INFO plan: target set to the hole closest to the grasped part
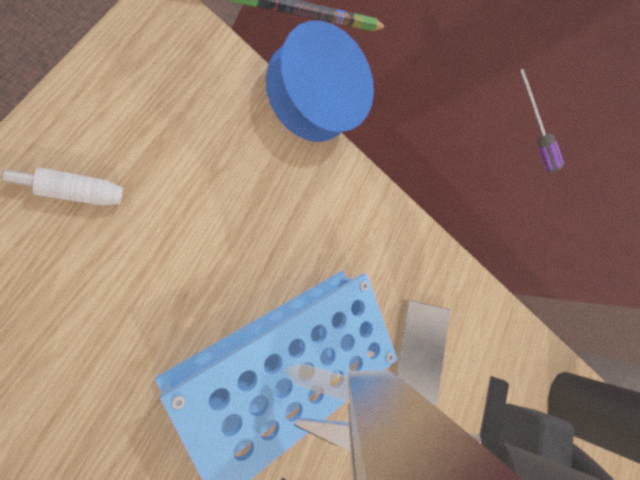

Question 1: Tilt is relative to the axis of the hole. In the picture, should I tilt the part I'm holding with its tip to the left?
No
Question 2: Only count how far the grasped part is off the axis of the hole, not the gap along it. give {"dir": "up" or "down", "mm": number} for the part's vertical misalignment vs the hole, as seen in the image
{"dir": "up", "mm": 0.9}
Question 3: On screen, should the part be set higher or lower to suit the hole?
lower
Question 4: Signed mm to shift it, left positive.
1.4 mm
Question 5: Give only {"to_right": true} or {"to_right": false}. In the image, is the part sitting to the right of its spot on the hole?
{"to_right": true}
